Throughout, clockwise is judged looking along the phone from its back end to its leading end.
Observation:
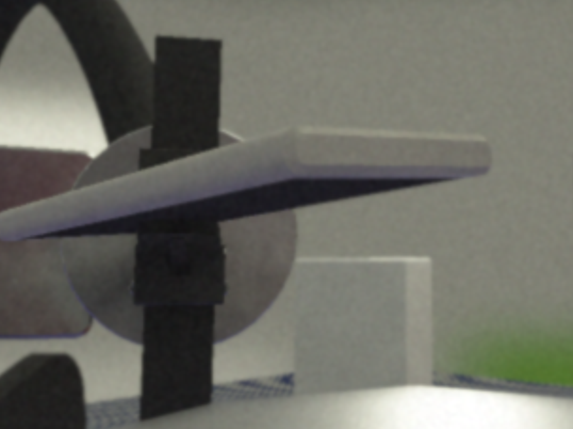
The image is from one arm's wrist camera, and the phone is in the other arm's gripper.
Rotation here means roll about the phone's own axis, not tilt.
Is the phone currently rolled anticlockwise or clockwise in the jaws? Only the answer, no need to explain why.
clockwise
